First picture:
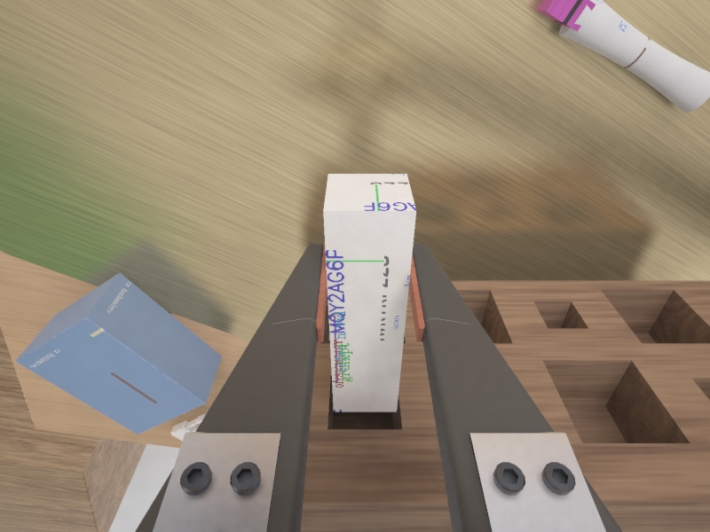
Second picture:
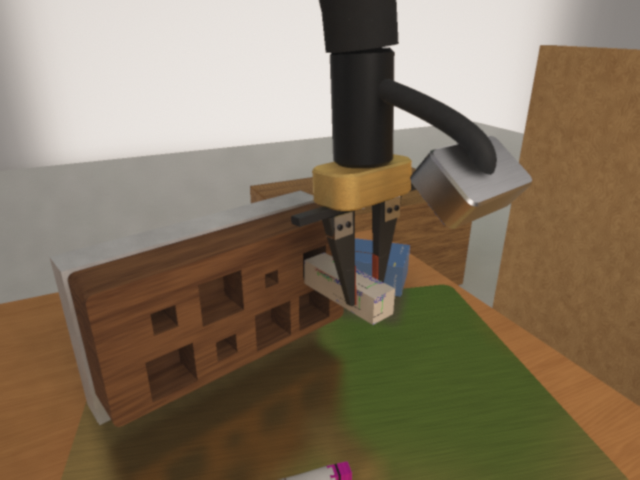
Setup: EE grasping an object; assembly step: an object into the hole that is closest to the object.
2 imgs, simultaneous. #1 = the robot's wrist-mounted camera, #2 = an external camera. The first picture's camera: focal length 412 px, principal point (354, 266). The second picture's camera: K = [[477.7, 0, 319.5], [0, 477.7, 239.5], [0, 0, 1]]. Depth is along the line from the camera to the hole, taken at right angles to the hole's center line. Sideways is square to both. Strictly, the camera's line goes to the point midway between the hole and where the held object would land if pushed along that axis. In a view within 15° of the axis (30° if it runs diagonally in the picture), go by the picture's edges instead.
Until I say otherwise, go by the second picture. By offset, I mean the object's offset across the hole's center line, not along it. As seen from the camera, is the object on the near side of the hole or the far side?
far
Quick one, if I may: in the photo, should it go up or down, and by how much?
Up, 4.3 mm
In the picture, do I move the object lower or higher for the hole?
Move it higher in the picture.
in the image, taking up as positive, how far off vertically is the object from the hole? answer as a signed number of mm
-4.3 mm
